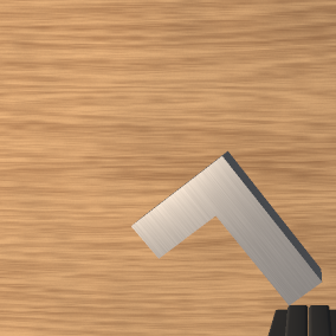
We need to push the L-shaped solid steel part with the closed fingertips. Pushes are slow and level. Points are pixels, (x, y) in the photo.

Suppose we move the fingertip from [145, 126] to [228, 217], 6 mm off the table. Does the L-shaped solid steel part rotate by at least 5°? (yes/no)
no
